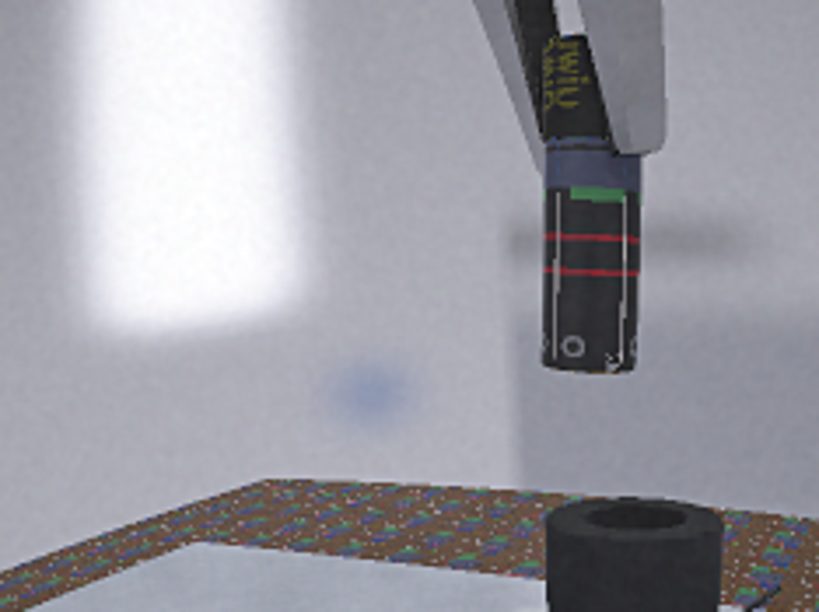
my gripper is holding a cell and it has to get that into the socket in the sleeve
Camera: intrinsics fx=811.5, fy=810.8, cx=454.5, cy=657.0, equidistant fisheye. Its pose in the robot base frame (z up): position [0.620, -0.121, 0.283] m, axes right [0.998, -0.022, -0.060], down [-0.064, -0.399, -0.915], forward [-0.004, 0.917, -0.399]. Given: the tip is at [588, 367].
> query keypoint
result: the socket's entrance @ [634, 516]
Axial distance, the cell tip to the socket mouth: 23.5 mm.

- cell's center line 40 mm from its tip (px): [592, 107]
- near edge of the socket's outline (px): [635, 529]
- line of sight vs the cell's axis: 82 degrees
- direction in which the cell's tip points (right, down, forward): [0.01, 0.88, 0.48]
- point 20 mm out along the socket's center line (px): [633, 389]
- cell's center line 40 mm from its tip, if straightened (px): [575, 111]
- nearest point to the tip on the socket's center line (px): [632, 366]
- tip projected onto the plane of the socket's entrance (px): [591, 516]

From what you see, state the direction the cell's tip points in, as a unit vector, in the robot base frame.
[-0.05, 0.09, -0.99]

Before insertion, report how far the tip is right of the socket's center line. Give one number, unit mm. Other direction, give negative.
-6.7

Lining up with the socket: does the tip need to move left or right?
right

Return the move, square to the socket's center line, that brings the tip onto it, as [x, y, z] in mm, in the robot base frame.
[6.8, -0.6, 0.0]

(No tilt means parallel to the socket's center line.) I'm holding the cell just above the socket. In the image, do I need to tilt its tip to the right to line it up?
Yes

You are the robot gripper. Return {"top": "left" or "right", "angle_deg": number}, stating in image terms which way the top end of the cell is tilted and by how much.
{"top": "right", "angle_deg": 4}
